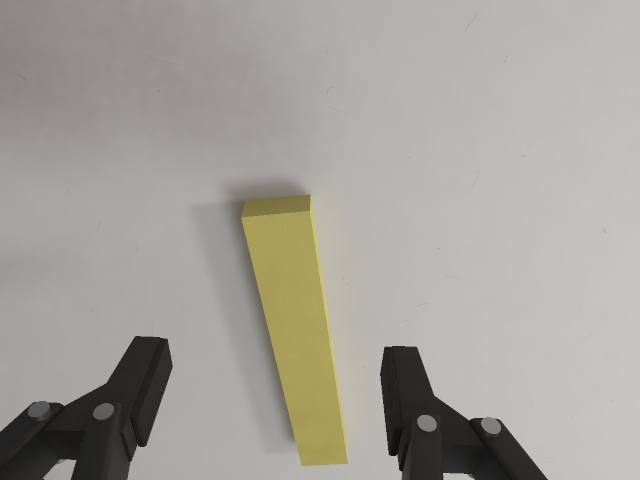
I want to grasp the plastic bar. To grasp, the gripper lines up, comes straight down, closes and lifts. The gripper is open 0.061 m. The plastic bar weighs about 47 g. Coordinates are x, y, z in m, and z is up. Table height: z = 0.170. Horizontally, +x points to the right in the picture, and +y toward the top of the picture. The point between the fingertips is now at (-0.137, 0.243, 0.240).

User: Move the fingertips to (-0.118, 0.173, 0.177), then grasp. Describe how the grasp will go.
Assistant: It's held firmly, and lifts cleanly.

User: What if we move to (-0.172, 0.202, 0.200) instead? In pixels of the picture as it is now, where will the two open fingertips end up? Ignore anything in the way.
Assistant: (127, 348) and (279, 354)

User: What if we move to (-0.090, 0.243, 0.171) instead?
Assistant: (333, 225) and (485, 231)

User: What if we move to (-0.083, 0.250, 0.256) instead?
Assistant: (362, 385) and (602, 394)

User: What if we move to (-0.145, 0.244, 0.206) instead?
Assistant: (174, 277) and (352, 284)

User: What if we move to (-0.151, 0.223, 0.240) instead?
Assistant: (136, 395) and (332, 402)

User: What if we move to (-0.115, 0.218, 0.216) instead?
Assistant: (263, 352) and (434, 358)
